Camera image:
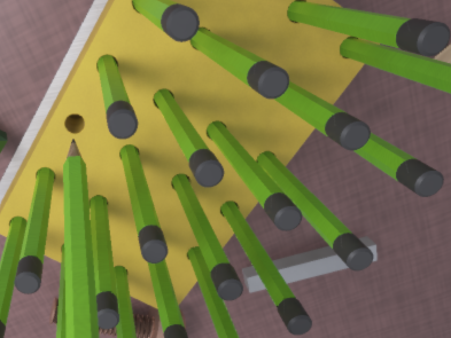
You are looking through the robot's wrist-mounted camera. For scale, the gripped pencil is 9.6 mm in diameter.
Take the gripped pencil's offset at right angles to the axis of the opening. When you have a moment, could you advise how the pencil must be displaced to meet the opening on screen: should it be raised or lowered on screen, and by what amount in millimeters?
Lowered, 4.7 mm
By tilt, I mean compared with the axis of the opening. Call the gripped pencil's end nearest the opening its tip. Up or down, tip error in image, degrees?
Up 14°
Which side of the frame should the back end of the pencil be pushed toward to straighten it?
Left
